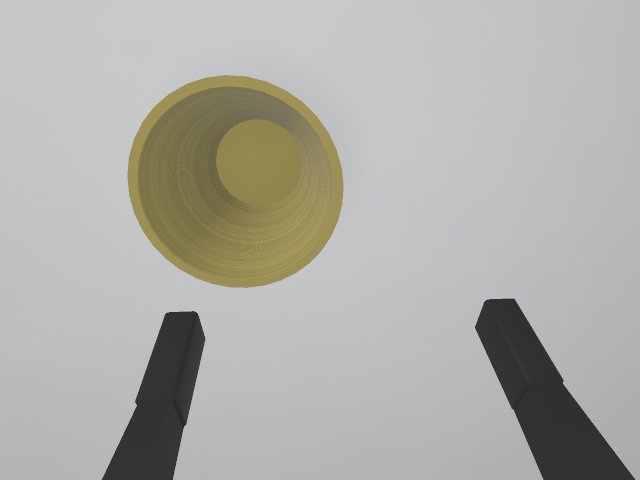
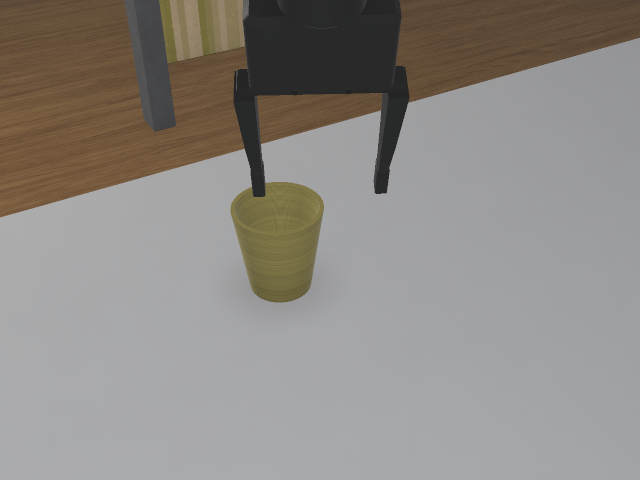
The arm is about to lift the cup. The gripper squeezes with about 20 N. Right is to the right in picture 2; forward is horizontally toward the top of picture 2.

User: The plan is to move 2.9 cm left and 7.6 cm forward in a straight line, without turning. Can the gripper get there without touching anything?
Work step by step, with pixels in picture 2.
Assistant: Path of the gripper's tip: (319, 188) to (286, 140)
Height above the table: 12.1 cm to 12.1 cm
Nothing is in the way.
Answer: Yes.
